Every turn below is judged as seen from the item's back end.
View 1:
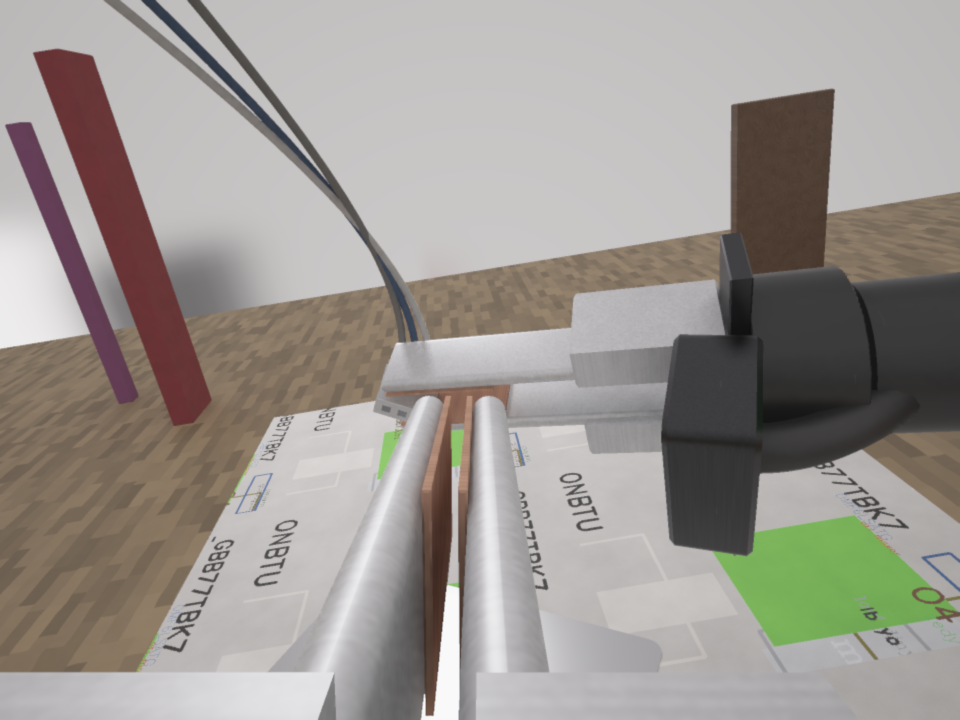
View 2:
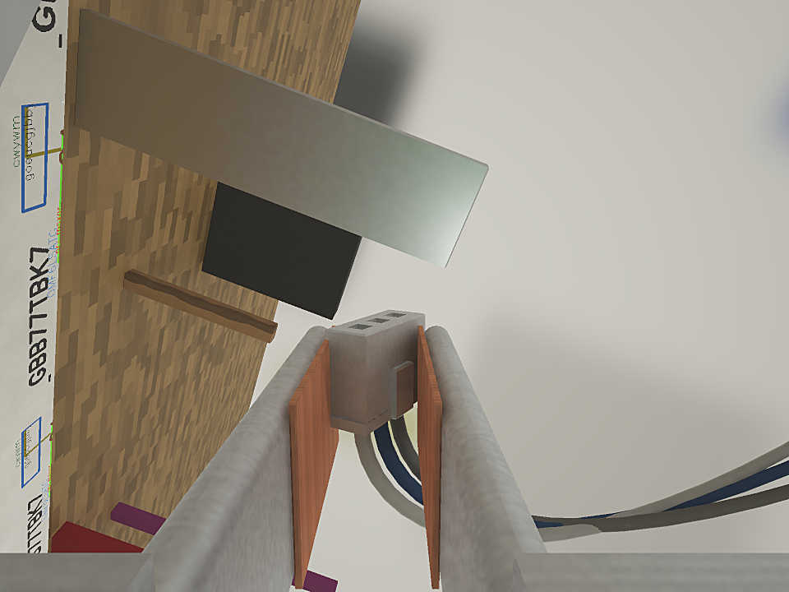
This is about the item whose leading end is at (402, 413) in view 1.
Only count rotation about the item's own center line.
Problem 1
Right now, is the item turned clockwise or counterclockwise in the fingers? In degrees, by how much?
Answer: counterclockwise, 30.7 degrees
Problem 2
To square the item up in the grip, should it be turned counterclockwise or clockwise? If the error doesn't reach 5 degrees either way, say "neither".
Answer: clockwise
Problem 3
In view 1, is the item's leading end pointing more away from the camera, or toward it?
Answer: toward
